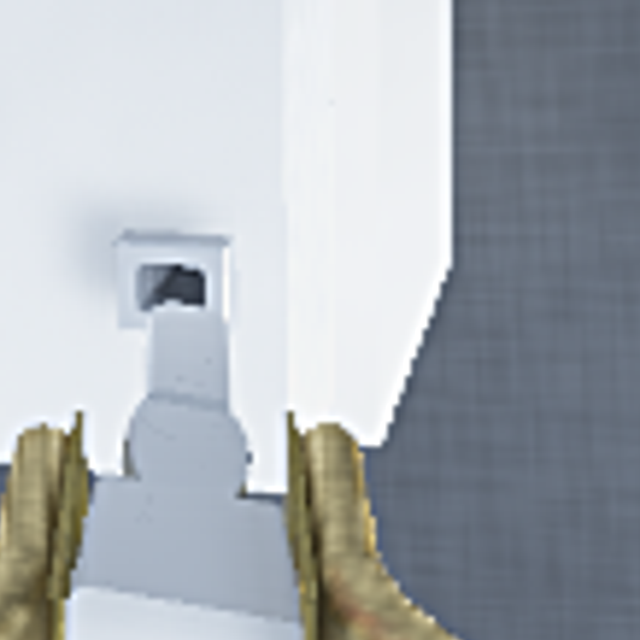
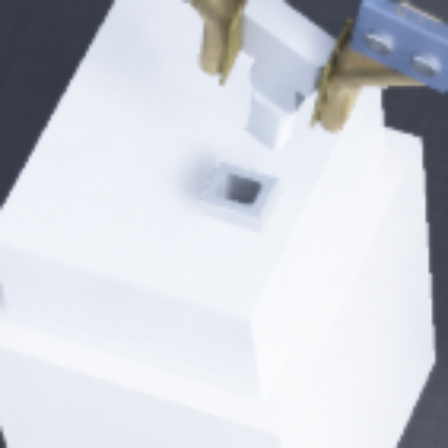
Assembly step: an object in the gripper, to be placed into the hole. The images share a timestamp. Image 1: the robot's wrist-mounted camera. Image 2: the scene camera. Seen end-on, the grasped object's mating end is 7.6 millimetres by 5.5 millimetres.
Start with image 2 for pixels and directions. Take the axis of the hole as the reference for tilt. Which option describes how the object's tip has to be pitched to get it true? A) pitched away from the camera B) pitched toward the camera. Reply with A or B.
B
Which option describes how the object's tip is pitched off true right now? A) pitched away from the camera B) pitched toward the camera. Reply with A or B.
A
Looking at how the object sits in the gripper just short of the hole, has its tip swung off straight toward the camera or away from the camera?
Its tip has swung 15.8° away from the camera.
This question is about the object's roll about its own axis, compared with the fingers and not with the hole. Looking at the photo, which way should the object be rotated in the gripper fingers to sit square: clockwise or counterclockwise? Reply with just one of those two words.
counterclockwise
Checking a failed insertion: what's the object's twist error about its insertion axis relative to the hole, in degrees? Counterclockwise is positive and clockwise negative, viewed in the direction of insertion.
-12.8°
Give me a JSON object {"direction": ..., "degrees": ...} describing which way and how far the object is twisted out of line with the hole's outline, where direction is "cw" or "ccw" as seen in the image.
{"direction": "cw", "degrees": 12.8}
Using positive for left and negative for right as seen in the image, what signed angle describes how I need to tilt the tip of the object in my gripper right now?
-8.0°
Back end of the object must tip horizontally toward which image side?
Left
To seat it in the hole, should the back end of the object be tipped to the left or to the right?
left
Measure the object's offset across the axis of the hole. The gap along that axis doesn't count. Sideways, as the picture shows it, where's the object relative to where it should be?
Too far right
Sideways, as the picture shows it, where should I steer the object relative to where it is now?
Further left
